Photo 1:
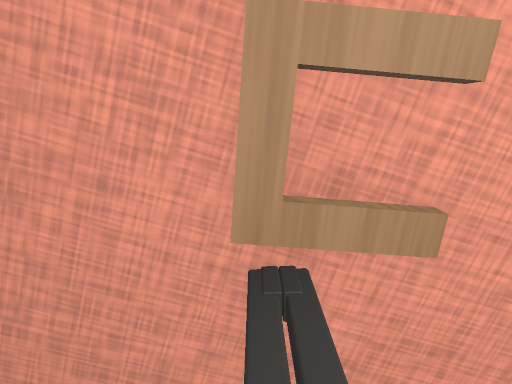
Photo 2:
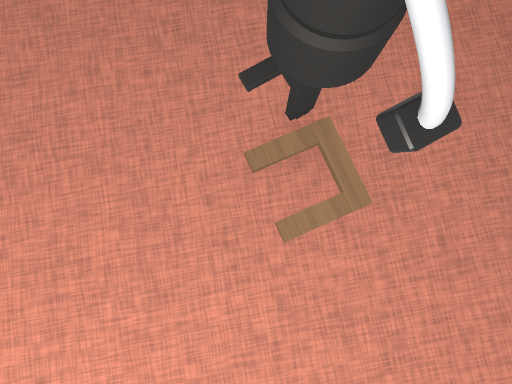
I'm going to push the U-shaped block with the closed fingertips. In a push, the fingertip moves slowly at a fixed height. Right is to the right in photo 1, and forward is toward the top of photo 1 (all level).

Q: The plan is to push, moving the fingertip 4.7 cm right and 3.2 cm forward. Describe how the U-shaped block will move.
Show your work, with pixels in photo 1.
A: The push goes from (278, 278) to (383, 215).
In photo 1, it goes mostly right.
The center of mass is at (329, 139).
The push's line passes below the center of mass.
Pushing right, below the center of mass, turns it counterclockwise.
Answer: It slides, and turns counterclockwise by about 20° (seen from above).

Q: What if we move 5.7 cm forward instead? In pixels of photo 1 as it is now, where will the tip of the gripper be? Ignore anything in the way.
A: (280, 162)
